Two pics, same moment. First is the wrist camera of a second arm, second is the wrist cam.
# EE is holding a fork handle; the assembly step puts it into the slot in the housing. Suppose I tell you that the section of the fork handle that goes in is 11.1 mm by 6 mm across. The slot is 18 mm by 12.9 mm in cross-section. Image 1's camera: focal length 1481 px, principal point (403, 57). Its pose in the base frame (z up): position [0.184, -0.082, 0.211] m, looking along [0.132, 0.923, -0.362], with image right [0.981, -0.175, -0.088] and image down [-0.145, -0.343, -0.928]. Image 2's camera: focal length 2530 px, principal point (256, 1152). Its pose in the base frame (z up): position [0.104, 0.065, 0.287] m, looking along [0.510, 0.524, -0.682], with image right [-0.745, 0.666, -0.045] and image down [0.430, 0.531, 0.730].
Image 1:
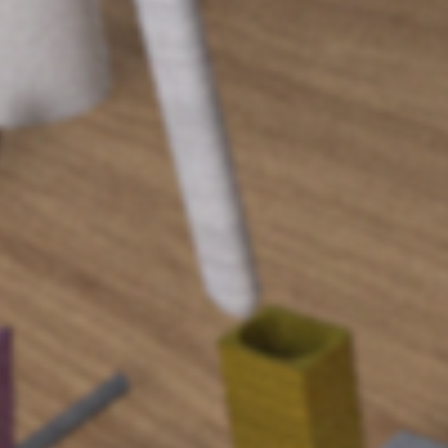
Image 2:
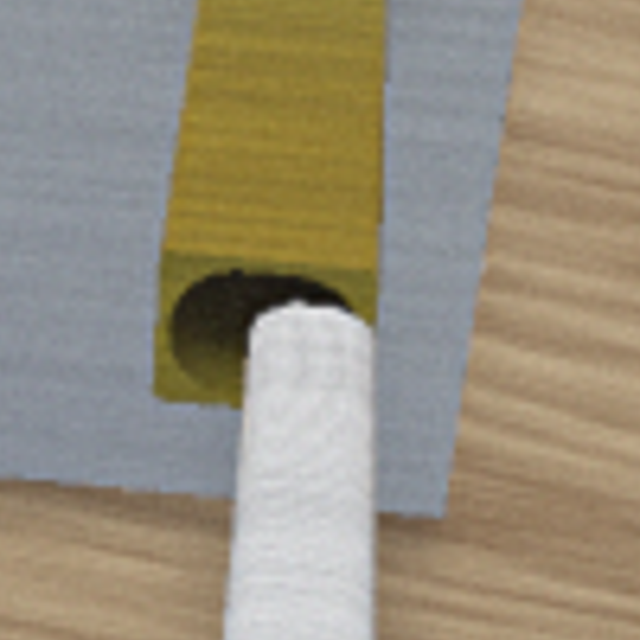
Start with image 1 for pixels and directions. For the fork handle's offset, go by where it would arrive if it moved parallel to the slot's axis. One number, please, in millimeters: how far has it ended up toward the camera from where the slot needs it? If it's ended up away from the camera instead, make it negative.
+1 mm

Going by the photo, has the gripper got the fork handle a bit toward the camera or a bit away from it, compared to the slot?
A bit toward the camera, 1 mm.

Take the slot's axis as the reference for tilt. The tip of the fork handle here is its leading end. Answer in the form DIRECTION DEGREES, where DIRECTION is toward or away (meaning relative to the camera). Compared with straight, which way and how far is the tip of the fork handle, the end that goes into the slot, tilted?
away 3.7

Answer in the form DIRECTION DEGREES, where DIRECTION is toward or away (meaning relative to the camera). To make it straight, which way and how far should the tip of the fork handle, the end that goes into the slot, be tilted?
toward 3.7

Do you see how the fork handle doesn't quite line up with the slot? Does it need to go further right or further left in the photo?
It needs to go further right.

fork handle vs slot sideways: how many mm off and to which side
7 mm, left
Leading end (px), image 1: (238, 308)
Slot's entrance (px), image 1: (283, 336)
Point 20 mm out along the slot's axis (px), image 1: (270, 237)
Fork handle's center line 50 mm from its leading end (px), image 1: (179, 53)
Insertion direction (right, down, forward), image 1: [0.09, 0.93, 0.36]
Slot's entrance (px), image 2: (264, 337)
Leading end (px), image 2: (313, 325)
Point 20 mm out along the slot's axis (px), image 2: (254, 453)
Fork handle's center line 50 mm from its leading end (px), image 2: (300, 606)
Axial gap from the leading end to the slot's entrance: 8 mm
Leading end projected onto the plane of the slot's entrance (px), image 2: (315, 283)
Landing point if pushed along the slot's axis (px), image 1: (244, 345)
